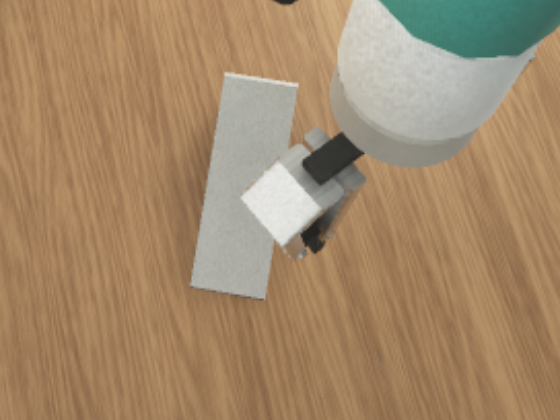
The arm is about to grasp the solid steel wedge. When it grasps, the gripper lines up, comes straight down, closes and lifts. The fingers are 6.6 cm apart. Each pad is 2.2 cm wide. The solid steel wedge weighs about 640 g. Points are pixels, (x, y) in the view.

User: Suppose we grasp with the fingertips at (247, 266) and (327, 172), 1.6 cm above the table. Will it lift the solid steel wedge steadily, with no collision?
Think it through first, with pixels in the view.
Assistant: Way in: clear.
The fingers overlap it by 0.5 cm from their tips.
They meet a corner or a slope.
That's too steep for friction to hold.
Answer: No
